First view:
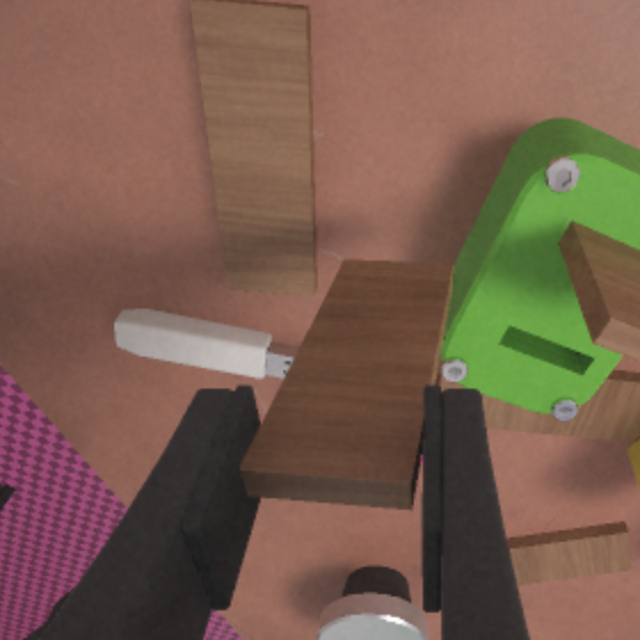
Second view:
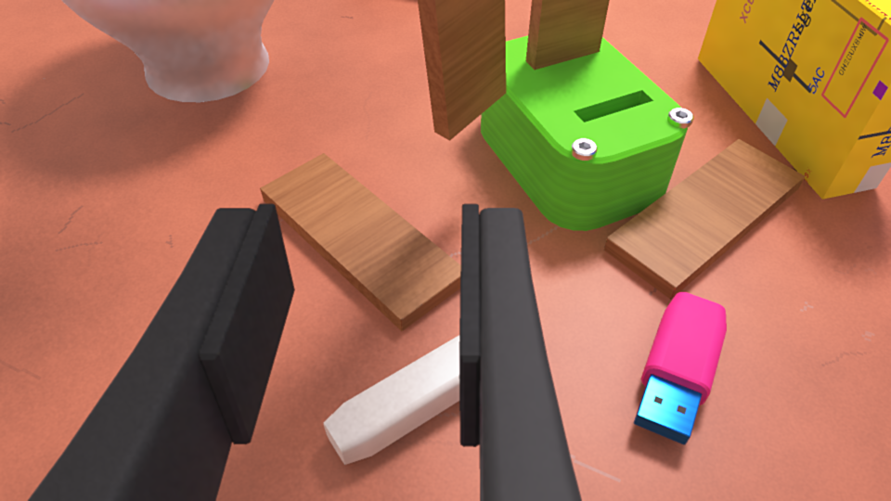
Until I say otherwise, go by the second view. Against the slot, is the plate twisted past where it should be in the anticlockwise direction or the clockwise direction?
anticlockwise
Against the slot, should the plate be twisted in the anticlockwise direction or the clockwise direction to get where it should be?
clockwise
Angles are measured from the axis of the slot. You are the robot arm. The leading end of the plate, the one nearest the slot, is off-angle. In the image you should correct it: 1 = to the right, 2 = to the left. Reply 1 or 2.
2
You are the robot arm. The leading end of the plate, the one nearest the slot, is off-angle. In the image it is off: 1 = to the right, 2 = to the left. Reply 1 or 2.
1
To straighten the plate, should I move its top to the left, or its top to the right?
Top to the right
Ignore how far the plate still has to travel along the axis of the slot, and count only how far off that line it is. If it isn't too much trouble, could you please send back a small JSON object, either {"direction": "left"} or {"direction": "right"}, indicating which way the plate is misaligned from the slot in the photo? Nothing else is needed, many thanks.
{"direction": "left"}
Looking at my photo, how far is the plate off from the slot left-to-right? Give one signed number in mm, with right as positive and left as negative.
-38.5 mm
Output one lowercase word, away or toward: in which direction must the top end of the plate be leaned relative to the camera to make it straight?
away
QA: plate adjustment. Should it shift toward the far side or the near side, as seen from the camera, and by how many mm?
Far side, 17.4 mm
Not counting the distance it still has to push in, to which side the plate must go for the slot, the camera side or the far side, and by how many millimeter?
To the far side, 17.4 mm.
